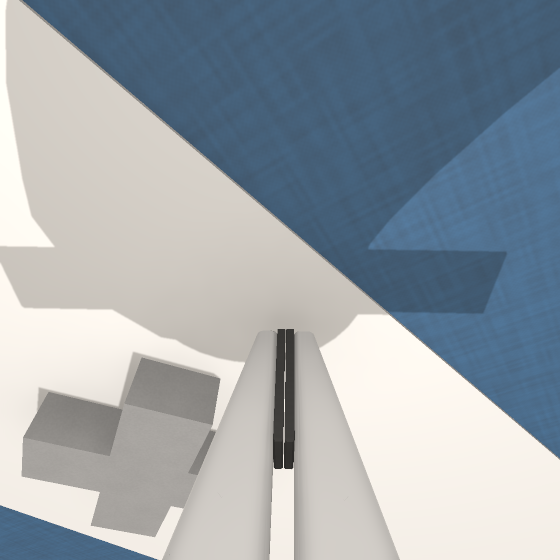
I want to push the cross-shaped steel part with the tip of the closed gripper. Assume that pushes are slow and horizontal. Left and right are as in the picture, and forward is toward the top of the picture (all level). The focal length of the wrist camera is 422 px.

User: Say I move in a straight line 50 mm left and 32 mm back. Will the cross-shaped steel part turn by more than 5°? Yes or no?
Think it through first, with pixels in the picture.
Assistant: The push goes from (285, 343) to (140, 405).
In the picture, it goes mostly left.
The center of mass is at (149, 459). Projected to the push's height, it's at (150, 454).
The push's line passes above the center of mass.
Pushing left, above the center of mass, turns it counterclockwise.
Answer: Yes

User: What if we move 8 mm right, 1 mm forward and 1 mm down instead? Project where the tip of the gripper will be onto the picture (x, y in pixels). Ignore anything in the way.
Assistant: (313, 340)

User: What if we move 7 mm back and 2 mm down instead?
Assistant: (285, 352)

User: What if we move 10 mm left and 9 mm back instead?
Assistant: (252, 363)
